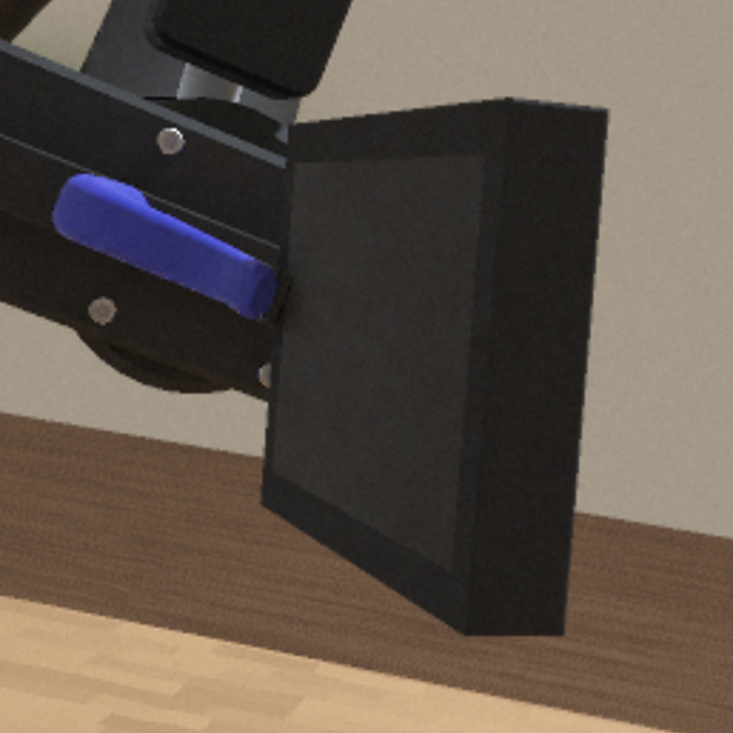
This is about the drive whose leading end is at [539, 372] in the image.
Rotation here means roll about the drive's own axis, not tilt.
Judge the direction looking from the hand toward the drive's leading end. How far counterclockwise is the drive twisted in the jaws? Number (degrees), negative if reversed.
-17
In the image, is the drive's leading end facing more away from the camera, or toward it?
Toward
